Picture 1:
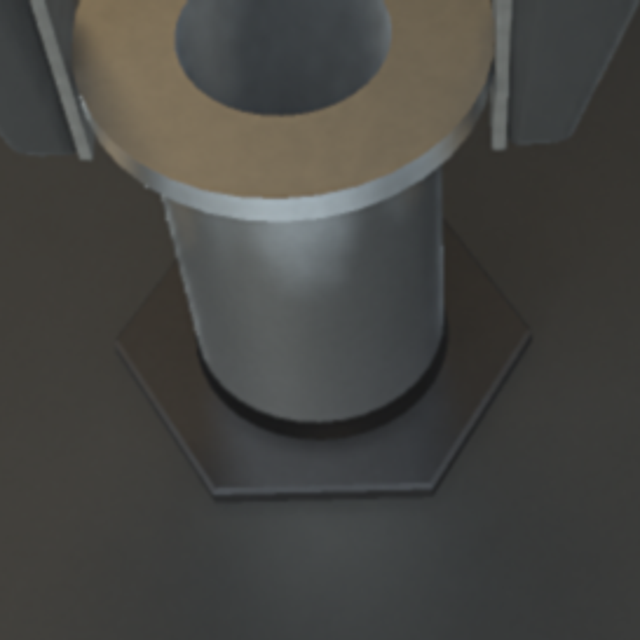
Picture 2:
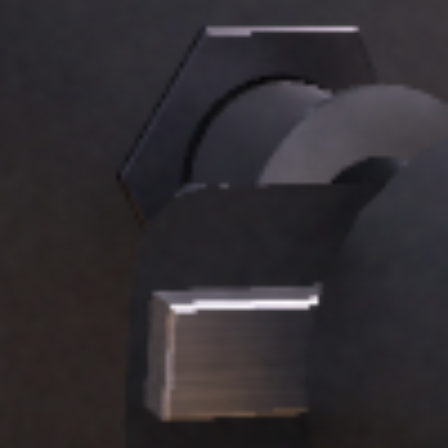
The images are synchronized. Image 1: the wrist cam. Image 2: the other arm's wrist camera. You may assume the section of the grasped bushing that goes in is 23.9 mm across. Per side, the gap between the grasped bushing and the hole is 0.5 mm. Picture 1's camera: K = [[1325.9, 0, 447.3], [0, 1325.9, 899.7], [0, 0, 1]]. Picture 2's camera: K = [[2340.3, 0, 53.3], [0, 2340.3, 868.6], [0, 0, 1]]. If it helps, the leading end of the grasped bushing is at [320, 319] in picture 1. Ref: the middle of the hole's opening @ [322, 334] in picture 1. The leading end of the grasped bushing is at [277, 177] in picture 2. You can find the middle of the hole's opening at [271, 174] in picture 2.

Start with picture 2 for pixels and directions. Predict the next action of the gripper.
It's lined up and straight, so push it straight in.
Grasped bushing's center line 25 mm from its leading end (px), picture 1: [290, 88]
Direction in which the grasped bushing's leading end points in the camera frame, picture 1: [0.00, 0.32, 0.95]
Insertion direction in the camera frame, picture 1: [0.00, 0.31, 0.95]
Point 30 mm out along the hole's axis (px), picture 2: [366, 224]
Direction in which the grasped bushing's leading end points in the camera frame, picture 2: [-0.30, -0.45, 0.84]
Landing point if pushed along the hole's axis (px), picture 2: [271, 174]
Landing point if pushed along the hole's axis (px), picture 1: [322, 334]
